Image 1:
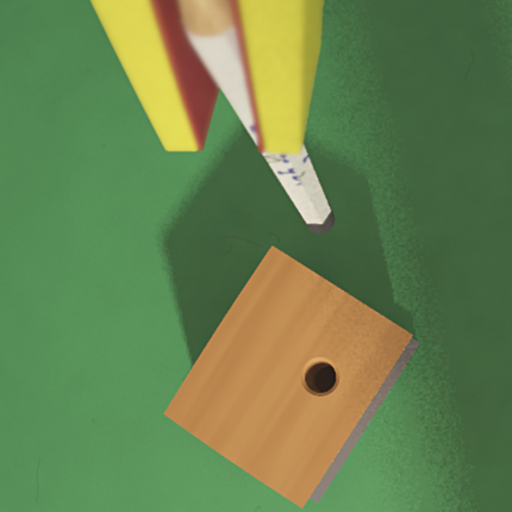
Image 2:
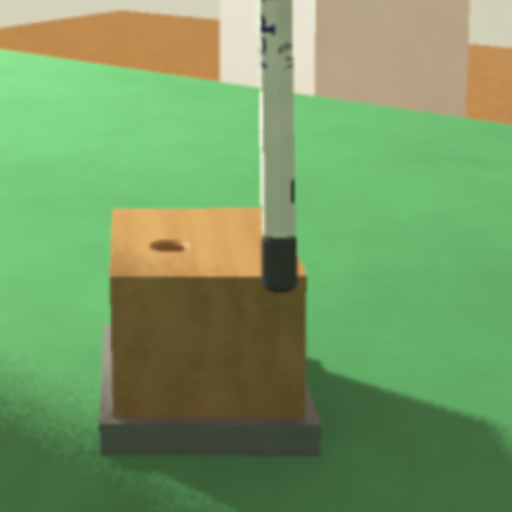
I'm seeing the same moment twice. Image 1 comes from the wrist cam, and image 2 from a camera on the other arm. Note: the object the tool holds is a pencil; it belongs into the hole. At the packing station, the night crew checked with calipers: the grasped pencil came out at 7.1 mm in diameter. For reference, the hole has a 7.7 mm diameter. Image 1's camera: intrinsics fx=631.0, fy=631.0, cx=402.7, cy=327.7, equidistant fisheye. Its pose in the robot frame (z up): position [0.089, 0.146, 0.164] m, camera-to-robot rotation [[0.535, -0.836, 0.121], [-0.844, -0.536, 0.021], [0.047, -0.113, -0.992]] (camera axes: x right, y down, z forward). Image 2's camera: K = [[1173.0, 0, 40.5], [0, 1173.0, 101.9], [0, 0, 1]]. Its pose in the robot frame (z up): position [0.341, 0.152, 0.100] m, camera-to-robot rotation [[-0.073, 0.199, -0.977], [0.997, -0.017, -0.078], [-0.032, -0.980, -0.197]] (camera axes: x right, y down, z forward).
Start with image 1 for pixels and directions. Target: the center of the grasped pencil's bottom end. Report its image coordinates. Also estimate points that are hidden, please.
[320, 220]
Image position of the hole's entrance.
[320, 376]
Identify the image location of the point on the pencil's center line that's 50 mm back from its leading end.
[288, 158]
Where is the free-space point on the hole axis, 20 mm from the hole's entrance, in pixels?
[312, 373]
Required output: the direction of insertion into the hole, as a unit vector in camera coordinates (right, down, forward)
[-0.05, 0.11, 0.99]
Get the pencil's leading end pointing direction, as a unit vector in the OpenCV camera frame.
[-0.02, 0.04, 1.00]
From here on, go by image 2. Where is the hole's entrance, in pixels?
[169, 245]
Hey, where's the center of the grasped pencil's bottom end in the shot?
[279, 289]
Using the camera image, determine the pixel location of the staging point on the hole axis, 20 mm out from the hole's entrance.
[168, 159]
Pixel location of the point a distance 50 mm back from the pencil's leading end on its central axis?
[275, 36]
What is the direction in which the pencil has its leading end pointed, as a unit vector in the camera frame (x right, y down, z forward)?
[0.04, 0.99, 0.12]
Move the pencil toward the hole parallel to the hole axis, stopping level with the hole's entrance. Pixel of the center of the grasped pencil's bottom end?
[279, 295]
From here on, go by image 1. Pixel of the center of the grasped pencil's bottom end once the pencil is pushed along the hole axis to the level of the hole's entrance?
[321, 222]
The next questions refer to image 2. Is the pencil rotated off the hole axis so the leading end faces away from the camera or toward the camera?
Toward
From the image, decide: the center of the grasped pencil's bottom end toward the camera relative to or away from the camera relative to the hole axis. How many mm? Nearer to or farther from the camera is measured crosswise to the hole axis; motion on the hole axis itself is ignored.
Toward, 30.0 mm
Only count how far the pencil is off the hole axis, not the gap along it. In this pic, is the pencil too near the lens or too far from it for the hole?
Too near
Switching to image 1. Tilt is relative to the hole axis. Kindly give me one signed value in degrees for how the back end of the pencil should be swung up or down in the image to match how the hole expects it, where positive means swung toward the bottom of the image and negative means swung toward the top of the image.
-4.1°
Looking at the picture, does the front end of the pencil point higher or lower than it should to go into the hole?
higher
